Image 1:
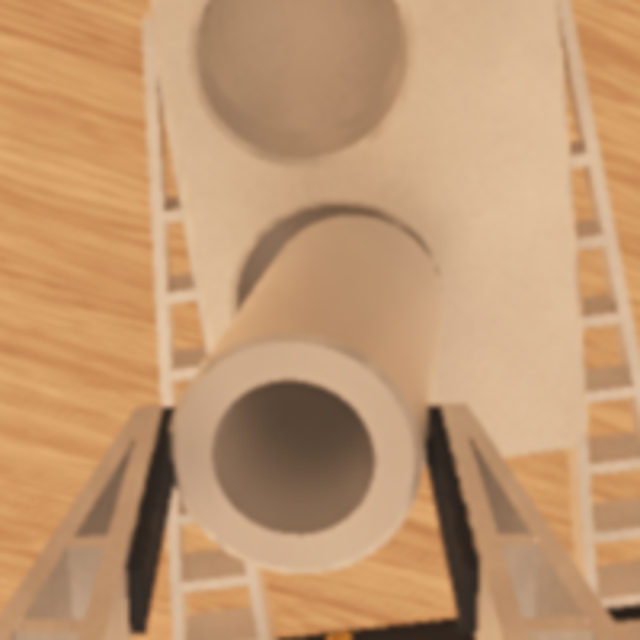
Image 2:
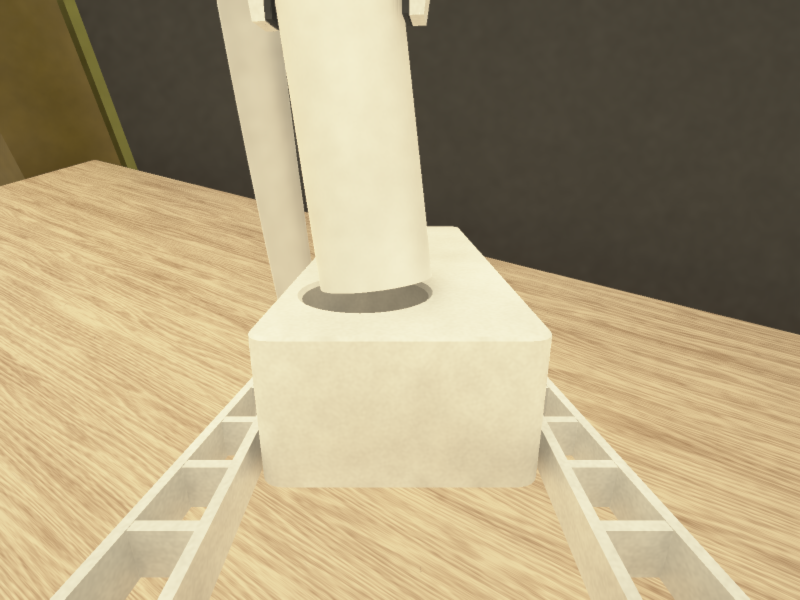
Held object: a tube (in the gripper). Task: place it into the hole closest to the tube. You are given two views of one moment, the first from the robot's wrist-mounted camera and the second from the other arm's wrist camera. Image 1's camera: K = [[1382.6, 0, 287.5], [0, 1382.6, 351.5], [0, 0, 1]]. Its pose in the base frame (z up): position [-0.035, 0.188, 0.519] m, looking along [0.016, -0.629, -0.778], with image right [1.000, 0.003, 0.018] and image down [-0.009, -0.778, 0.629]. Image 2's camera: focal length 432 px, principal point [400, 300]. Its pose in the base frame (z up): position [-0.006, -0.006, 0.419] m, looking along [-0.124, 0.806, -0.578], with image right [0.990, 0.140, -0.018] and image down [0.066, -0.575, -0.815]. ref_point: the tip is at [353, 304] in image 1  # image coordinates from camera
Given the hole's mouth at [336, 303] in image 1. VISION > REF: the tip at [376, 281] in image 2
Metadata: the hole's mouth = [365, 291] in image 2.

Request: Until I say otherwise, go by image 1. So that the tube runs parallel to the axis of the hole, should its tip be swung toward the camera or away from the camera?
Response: toward

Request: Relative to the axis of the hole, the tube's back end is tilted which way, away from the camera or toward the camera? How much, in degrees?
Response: toward, 5.8°

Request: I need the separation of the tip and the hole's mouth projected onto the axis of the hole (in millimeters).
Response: 2.1 mm

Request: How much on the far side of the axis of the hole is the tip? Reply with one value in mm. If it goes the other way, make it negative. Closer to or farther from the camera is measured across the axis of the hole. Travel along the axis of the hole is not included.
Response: -0.5

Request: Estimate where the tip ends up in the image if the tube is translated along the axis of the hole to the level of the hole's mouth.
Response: [352, 299]

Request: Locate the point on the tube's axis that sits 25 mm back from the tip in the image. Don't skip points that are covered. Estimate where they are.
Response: [333, 354]

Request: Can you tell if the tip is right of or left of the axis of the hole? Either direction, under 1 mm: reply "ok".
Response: right

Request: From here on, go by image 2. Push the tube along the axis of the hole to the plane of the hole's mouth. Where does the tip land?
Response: [376, 290]

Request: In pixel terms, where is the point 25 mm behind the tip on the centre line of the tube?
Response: [361, 165]

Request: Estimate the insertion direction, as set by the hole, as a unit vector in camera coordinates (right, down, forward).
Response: [0.00, 0.95, 0.30]

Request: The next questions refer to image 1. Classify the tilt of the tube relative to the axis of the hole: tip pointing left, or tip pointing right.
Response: right

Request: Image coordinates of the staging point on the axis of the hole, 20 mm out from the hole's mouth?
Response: [340, 355]

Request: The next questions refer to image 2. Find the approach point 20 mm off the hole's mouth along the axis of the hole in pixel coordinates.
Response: [363, 199]

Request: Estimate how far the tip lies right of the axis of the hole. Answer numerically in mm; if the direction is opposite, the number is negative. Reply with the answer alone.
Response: +2.4

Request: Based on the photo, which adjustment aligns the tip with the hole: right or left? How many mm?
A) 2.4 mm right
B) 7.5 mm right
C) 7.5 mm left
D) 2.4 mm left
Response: D

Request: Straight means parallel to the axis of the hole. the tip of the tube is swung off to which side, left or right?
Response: right

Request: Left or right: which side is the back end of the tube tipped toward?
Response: Left
